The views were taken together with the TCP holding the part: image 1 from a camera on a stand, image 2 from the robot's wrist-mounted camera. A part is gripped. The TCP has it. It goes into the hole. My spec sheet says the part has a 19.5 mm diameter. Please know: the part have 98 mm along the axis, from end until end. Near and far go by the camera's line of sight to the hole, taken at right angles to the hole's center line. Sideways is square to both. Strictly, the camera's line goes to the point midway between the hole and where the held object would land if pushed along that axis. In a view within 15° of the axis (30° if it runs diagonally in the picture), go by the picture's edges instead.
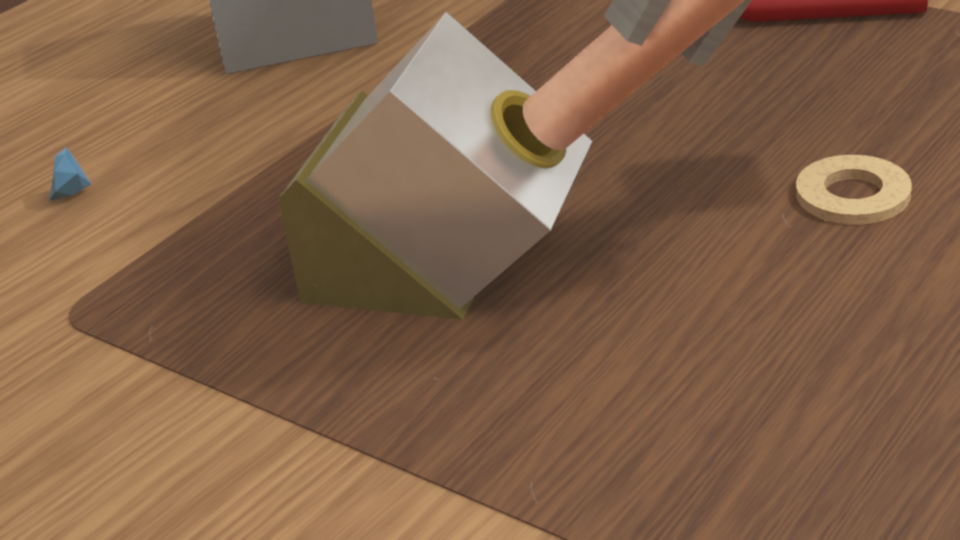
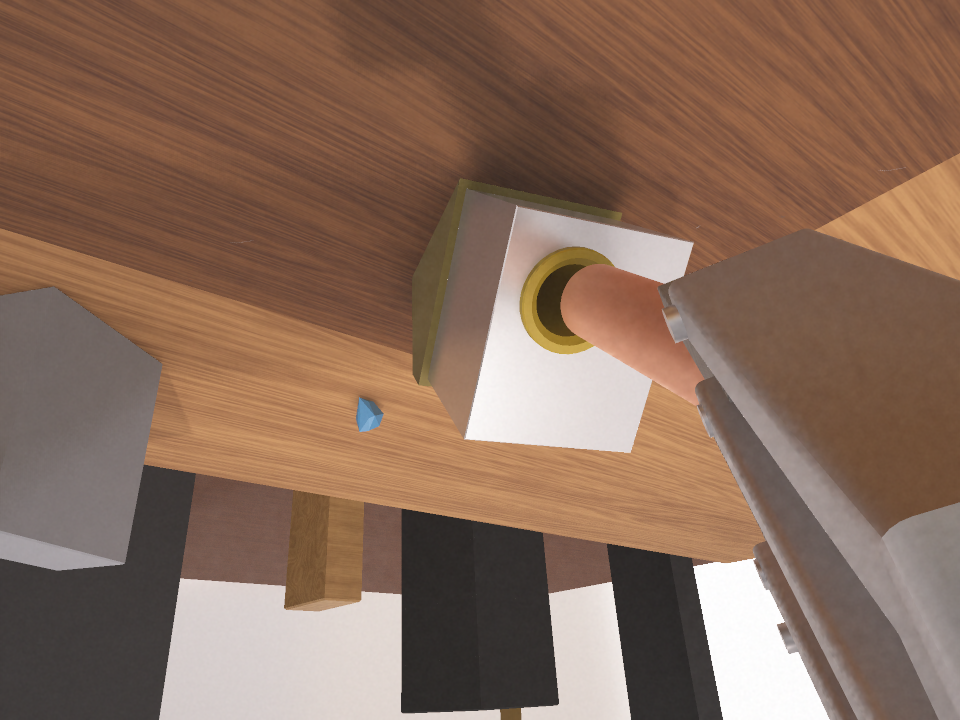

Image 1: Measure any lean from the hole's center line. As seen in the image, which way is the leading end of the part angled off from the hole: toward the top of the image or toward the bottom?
top
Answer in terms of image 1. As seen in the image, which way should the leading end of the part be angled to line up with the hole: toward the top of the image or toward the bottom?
bottom
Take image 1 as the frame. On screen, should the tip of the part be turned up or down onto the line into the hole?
down
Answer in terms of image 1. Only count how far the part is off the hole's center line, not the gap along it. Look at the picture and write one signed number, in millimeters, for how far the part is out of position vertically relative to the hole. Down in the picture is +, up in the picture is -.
+2.7 mm
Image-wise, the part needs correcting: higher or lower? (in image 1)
Higher
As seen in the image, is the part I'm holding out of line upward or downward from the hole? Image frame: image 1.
downward
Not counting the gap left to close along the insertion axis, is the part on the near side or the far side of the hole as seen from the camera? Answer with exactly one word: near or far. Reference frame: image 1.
near
